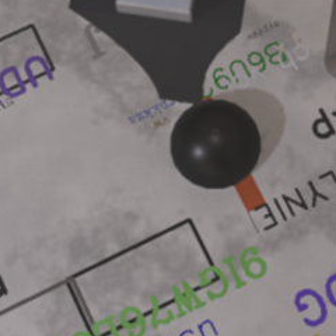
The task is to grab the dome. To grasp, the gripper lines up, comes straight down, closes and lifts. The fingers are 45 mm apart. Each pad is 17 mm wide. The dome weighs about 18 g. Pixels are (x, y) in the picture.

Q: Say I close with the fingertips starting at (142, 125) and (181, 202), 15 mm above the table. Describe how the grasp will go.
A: The fingers miss it, and close on air.
